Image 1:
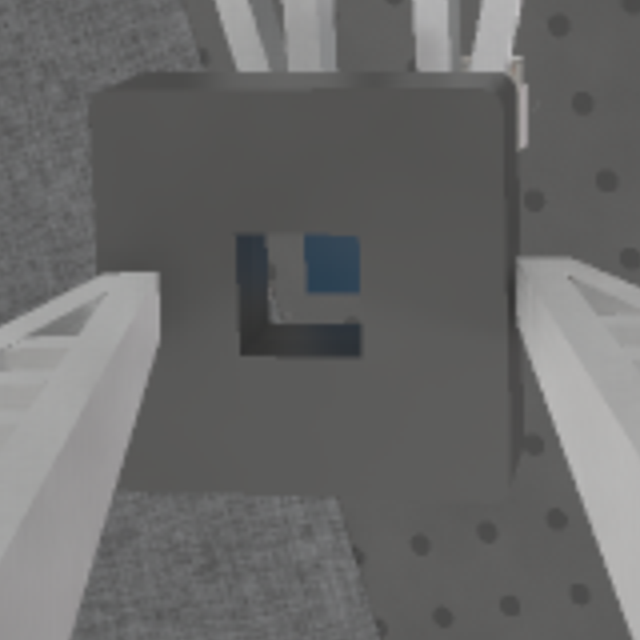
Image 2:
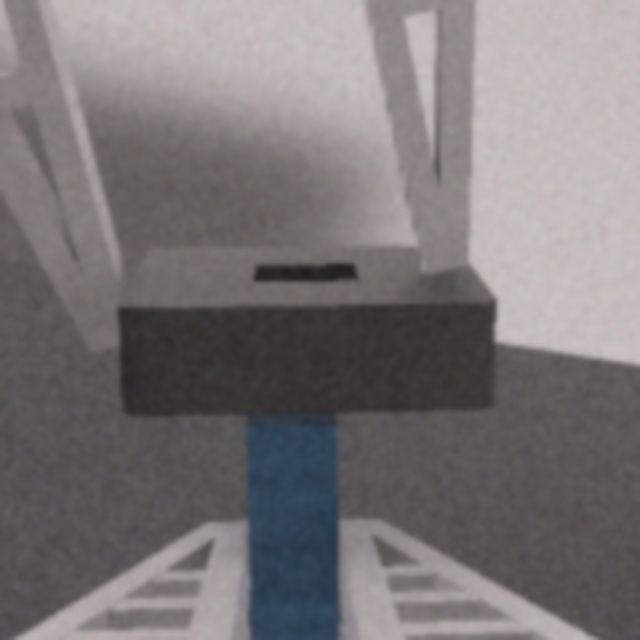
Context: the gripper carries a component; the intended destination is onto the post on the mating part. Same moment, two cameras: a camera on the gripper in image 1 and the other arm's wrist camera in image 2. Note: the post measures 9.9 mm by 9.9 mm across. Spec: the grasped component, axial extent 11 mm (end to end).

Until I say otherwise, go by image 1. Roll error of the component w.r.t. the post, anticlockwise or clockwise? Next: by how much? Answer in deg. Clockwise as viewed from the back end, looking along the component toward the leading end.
0°
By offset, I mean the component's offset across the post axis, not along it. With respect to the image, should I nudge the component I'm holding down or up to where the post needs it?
up
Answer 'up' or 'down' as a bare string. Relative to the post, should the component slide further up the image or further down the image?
up
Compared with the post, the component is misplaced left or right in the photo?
Left
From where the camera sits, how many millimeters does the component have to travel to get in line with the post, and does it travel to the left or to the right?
1.8 mm, to the right
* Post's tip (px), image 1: (354, 244)
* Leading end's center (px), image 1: (325, 266)
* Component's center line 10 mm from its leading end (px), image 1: (301, 293)
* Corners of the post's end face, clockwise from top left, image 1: (302, 194), (402, 195), (405, 295), (306, 293)
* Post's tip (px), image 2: (291, 414)
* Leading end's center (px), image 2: (307, 369)
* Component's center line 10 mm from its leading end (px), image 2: (306, 280)
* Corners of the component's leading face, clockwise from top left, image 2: (153, 336), (455, 331), (497, 410), (119, 417)
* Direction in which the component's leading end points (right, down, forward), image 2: [0.00, 0.97, 0.24]
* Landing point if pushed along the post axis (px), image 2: (307, 411)
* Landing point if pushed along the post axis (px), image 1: (336, 254)
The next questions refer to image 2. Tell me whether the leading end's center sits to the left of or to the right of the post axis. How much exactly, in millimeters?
Right, 1.8 mm
